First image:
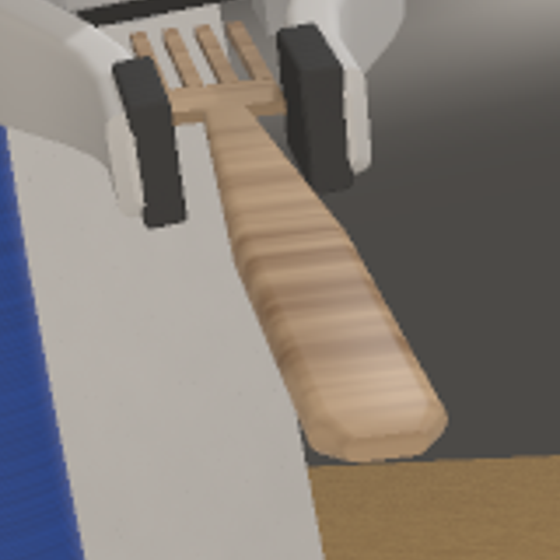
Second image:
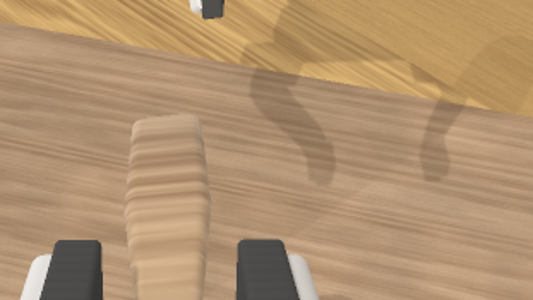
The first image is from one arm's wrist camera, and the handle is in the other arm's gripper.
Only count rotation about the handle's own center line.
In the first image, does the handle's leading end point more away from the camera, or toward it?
Toward
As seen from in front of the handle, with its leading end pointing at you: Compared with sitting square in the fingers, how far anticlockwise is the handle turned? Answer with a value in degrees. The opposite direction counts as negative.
-5
